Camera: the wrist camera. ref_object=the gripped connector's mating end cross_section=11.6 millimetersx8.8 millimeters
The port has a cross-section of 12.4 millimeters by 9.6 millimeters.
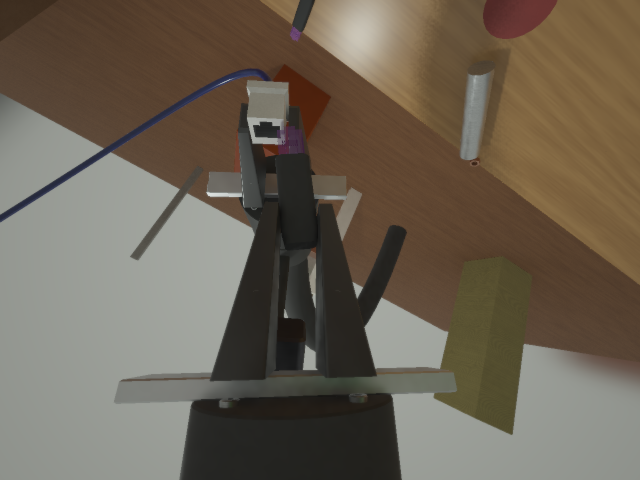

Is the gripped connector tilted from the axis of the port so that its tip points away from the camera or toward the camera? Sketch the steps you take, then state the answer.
Tip at [289, 134]
50 mm back along its center line: [299, 232]
If it were straight, that would be at [285, 229]
The difference has a component of 3.2 px away from the camera
At about 1.06 px/mm, that's 3.2 / 1.06 = 3.0 mm
Its tail end leans asin(3.0 / 50) = 3° that way, so its tip points toward the camera
Final answer: toward
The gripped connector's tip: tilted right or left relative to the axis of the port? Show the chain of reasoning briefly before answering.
Tip at [289, 134]
50 mm back along its center line: [299, 232]
If it were straight, that would be at [285, 229]
The difference has a component of 14.9 px right
At about 2.46 px/mm, that's 14.9 / 2.46 = 6.1 mm
Its tail end leans asin(6.1 / 50) = 7° that way, so its tip points left
Final answer: left
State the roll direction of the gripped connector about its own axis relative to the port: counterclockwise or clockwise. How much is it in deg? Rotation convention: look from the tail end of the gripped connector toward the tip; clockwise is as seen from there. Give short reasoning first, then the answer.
Across its tip, its midline runs from [277, 134] to [301, 134]
Matched to the port, that would run from [277, 135] to [301, 134]
So it's rolled about 1° clockwise
Final answer: clockwise, 1°
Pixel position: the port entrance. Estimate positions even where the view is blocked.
[267, 131]
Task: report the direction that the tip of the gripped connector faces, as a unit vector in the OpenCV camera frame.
[-0.12, -0.94, 0.31]
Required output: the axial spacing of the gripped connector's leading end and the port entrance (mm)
1.0 mm
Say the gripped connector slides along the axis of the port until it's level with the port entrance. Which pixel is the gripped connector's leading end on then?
[289, 132]
